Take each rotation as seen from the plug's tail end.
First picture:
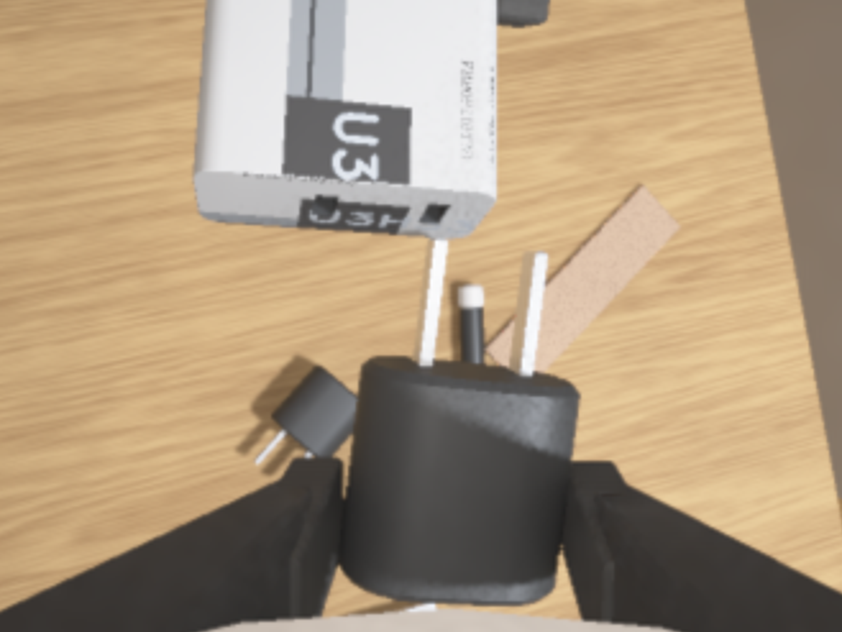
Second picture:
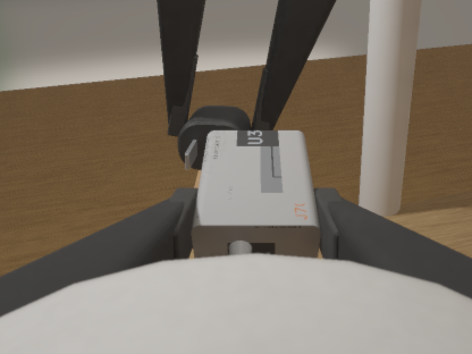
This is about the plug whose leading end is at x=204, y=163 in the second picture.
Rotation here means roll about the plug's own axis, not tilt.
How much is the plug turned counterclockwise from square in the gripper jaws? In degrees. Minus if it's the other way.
-10.6
